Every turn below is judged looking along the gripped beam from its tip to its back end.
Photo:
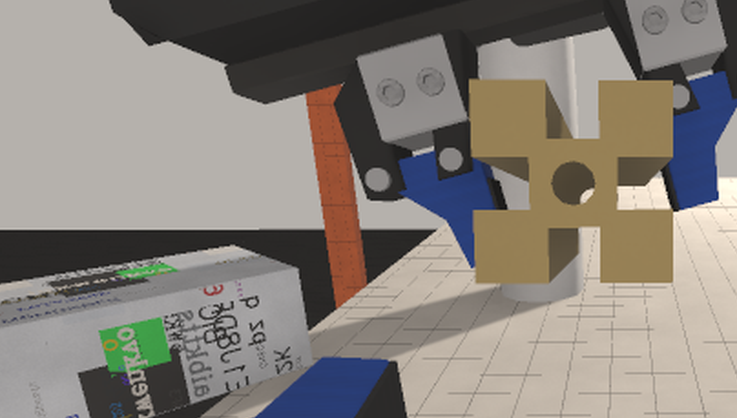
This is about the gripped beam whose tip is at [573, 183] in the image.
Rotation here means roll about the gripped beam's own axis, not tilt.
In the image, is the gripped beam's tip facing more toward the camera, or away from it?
toward

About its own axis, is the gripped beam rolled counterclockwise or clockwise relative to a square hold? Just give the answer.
clockwise
